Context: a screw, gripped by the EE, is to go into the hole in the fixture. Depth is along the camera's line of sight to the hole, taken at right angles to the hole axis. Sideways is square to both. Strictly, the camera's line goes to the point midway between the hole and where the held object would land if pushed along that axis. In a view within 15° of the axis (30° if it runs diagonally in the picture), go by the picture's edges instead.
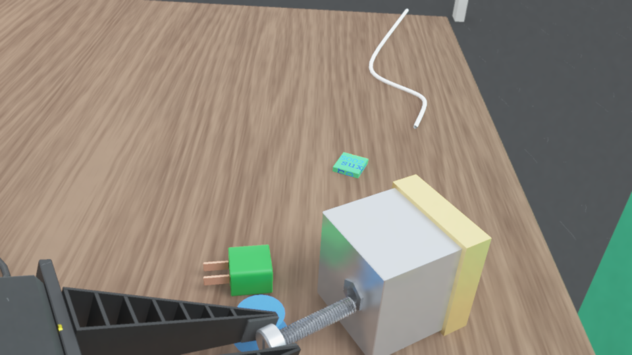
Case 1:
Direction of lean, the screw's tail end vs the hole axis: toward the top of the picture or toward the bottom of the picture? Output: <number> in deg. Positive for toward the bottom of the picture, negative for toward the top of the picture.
3

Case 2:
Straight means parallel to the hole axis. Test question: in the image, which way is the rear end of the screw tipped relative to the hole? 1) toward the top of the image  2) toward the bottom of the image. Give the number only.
2

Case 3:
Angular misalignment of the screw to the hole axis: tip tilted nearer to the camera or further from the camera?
Further

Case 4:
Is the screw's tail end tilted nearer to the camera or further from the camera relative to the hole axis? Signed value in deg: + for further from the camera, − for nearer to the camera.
-2
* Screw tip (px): (351, 304)
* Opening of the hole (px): (351, 294)
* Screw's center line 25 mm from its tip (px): (314, 322)
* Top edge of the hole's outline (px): (348, 286)
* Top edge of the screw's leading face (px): (347, 296)
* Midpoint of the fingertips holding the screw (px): (283, 340)
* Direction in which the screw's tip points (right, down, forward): [0.83, -0.29, 0.48]
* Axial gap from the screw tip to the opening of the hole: 1.9 mm
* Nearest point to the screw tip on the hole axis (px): (349, 296)
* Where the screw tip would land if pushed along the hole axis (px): (353, 303)
